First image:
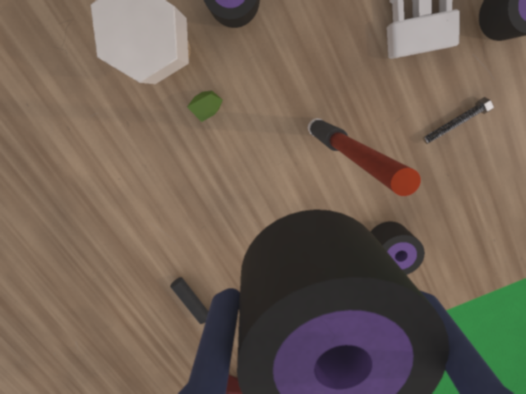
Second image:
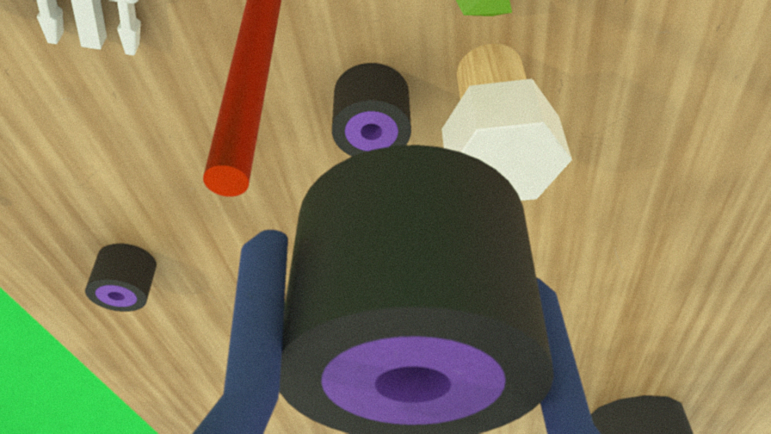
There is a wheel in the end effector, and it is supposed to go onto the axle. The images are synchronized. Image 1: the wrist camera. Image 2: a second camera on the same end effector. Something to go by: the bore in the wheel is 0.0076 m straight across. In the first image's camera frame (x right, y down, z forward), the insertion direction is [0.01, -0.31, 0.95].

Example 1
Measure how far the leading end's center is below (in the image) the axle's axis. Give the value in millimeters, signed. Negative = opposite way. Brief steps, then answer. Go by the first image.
Leading end at (311, 273), axle at (405, 182)
Gap along the axis ≈ 13.2 mm
Pushed straight on, it lands at (303, 242)
Its miss has a component of 60.3 px toward the bottom of the picture
Scale that way ≈ 4.12 px/mm
Offset = 60.3 / 4.12 = 14.6 mm
=> 14.6
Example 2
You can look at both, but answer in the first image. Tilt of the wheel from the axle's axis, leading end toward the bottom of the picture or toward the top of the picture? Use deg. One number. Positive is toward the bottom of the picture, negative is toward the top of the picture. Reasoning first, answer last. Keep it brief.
Leading end at (311, 273)
20 mm back along its center line: (340, 359)
If it were straight, that would be at (333, 356)
The difference has a component of 3.0 px toward the bottom of the picture
At about 5.96 px/mm, that's 3.0 / 5.96 = 0.5 mm
Its back end leans asin(0.5 / 20) = 1° that way, so its leading end points toward the top of the picture
=> -1
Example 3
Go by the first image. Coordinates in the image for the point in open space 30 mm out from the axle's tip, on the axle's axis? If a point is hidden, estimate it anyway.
(509, 246)
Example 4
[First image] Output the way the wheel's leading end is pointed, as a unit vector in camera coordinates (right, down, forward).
[-0.04, -0.33, 0.94]
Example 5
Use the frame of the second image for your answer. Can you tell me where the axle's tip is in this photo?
(226, 181)
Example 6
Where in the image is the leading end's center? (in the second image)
(410, 225)
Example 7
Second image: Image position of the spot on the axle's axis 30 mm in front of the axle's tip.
(184, 376)
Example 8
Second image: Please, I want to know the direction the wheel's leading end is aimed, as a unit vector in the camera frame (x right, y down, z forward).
[0.02, -0.74, 0.68]
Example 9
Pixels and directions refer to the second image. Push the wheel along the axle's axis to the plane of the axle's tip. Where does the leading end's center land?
(406, 151)
